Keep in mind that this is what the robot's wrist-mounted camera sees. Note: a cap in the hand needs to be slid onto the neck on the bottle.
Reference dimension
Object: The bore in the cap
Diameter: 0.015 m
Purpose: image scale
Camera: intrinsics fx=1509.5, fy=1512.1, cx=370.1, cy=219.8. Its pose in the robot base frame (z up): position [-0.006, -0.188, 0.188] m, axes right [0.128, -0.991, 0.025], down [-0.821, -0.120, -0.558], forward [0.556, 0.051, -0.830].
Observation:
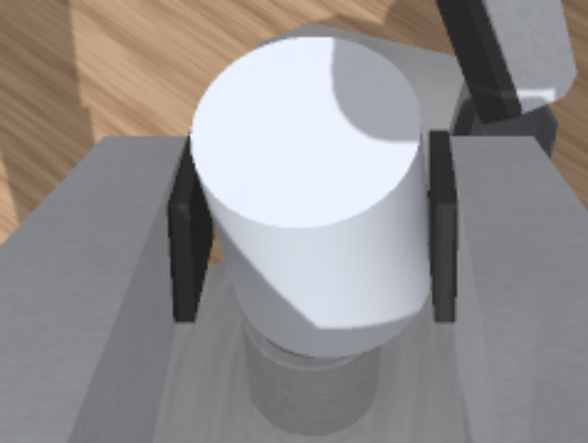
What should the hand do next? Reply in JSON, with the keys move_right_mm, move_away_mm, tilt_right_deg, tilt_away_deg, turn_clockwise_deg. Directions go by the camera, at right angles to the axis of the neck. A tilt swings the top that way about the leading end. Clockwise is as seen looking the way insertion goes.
{"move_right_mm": -2.0, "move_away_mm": 1.5, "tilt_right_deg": 6, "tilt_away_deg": 3, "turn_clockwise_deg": 0}

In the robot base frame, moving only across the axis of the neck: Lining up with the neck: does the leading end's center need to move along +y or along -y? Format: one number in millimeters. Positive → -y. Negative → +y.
-2

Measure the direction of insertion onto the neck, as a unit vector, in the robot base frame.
[0.00, 0.00, -1.00]

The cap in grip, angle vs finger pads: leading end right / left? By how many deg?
Right, 5 degrees

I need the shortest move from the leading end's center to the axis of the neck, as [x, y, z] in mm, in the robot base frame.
[1.2, 2.2, 0.0]

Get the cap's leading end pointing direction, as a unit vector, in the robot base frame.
[0.06, -0.10, -0.99]
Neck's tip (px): (312, 306)
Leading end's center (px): (333, 269)
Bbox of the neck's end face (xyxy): [241, 246, 383, 369]
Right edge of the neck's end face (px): (383, 306)
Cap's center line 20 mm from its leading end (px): (308, 141)
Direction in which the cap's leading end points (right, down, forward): [0.08, 0.52, 0.85]
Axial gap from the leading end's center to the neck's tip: 9 mm
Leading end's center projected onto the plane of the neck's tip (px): (333, 320)
